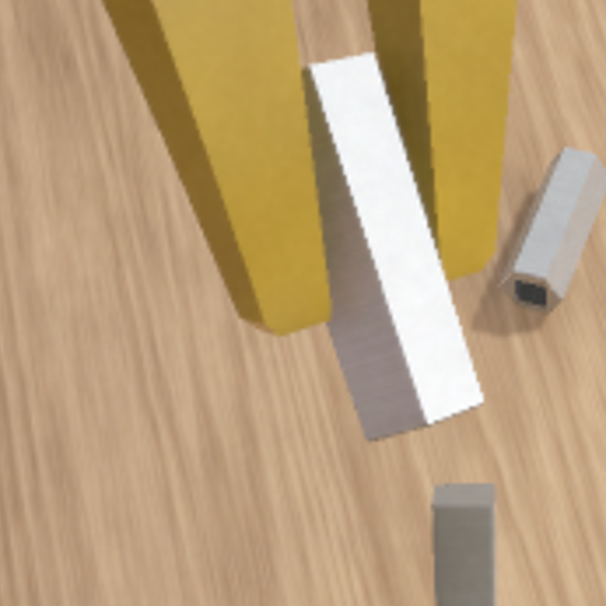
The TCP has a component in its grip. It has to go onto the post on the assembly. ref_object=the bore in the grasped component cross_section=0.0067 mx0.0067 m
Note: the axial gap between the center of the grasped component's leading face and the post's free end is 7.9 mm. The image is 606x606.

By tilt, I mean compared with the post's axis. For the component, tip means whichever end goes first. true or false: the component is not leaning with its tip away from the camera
true
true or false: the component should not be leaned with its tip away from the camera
false
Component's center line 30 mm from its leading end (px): (320, 111)
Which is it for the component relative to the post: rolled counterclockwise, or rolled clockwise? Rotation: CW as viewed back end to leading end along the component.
Clockwise
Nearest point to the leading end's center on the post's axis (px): (462, 420)
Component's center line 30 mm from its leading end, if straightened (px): (410, 95)
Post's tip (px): (463, 494)
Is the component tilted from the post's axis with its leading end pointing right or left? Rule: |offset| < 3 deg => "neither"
Right
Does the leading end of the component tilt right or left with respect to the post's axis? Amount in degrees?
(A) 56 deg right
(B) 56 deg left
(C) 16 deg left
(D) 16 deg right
D
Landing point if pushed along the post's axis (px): (426, 495)
